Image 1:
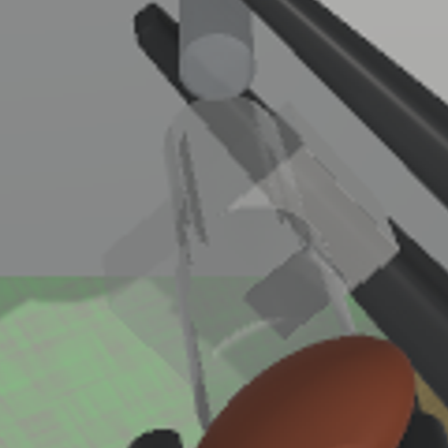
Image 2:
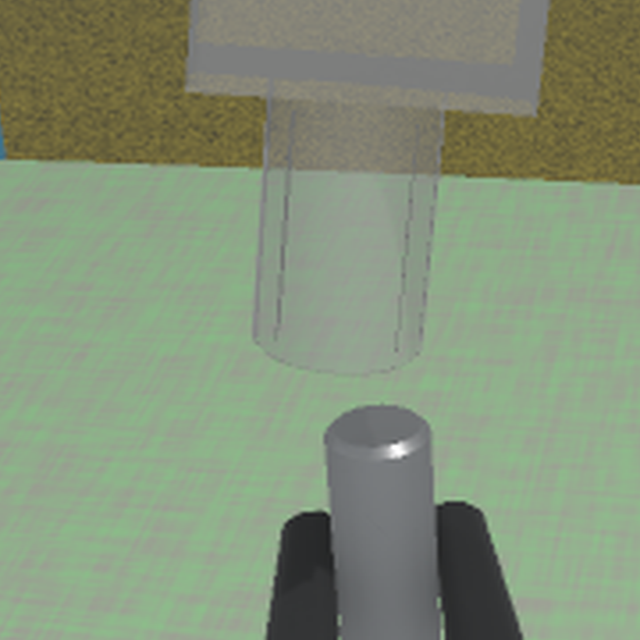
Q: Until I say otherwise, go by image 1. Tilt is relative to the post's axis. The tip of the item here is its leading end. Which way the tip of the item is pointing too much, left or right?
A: It points too much to the left.
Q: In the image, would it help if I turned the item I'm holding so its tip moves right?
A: Yes
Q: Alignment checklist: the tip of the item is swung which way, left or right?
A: left
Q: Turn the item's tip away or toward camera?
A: toward
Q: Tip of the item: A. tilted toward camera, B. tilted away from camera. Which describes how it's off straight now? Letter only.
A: B
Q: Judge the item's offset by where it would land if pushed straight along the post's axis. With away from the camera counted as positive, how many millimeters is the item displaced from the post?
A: 4.7 mm
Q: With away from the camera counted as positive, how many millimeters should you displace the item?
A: -4.7 mm
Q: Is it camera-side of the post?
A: No.
